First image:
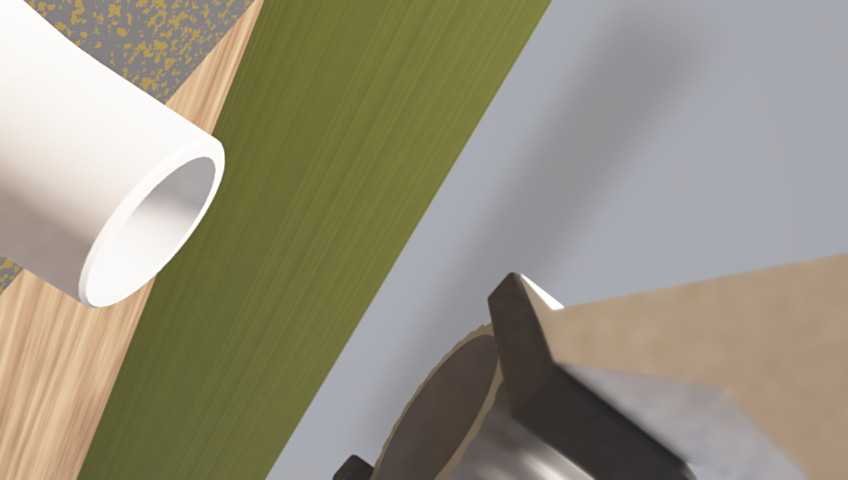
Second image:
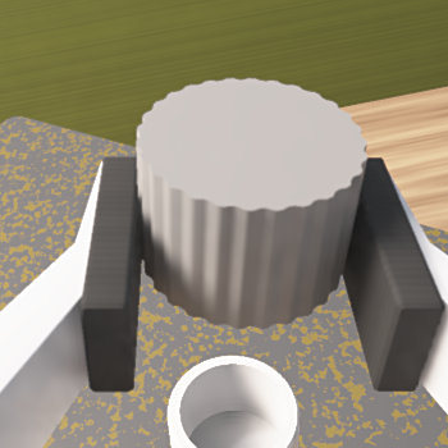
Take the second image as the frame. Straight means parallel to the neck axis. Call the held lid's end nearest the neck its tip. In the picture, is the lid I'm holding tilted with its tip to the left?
Yes

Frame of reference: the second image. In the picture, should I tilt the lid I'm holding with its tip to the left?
No

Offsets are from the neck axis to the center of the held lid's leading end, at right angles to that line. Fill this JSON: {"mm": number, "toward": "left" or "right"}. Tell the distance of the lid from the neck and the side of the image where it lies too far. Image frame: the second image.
{"mm": 2, "toward": "right"}

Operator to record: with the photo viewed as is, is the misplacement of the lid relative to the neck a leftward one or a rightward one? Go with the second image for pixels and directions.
Rightward

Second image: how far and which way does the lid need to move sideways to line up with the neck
2 mm left
